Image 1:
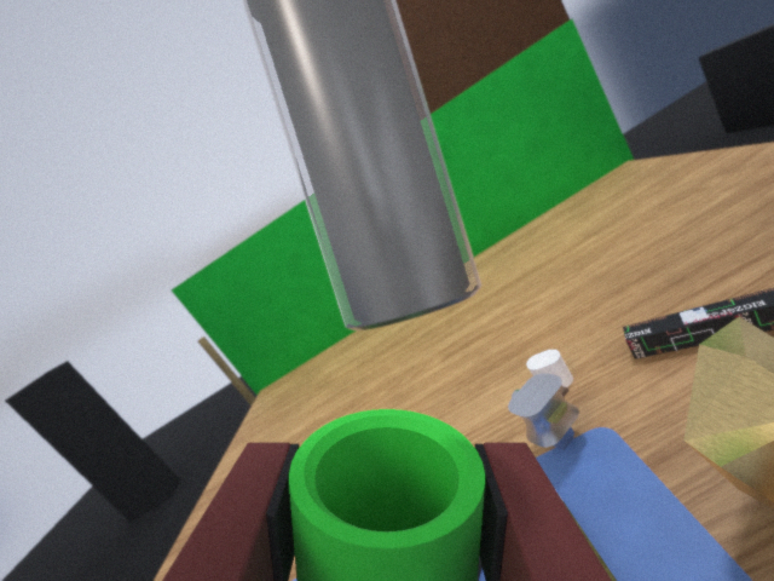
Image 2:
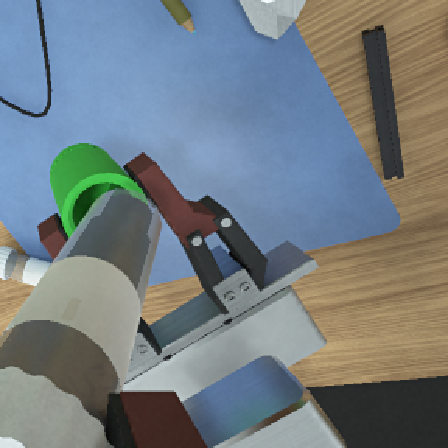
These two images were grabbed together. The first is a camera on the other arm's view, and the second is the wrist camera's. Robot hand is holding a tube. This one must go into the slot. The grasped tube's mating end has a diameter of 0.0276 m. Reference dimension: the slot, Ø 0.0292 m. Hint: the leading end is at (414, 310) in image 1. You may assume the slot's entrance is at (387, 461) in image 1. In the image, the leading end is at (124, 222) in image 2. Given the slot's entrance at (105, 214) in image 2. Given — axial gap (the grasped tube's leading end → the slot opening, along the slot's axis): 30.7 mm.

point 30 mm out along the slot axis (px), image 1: (387, 322)
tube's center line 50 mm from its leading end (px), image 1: (337, 62)
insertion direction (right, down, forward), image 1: [0.00, 0.97, 0.25]
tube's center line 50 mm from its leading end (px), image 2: (98, 278)
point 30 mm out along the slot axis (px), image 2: (119, 239)
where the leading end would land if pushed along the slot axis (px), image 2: (108, 198)
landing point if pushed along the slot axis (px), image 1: (411, 444)
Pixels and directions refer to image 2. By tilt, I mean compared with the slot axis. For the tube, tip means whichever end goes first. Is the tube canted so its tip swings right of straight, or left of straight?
Right
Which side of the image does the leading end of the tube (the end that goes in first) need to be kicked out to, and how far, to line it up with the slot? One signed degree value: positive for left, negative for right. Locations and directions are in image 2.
21°
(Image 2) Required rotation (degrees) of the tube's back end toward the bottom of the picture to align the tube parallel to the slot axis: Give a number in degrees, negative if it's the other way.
-1
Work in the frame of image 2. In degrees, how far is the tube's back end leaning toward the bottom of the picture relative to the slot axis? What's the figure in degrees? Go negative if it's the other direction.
+1
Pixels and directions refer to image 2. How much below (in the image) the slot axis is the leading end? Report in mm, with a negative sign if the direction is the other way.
-7.5
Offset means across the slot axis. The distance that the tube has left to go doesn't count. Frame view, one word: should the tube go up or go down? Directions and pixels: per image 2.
down
